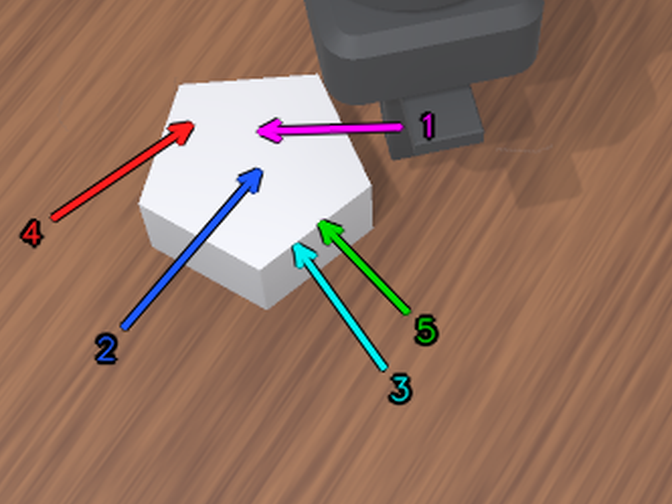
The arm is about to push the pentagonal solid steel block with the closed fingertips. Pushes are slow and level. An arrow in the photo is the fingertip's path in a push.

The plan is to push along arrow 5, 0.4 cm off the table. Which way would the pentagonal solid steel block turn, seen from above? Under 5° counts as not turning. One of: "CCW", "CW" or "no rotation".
CCW
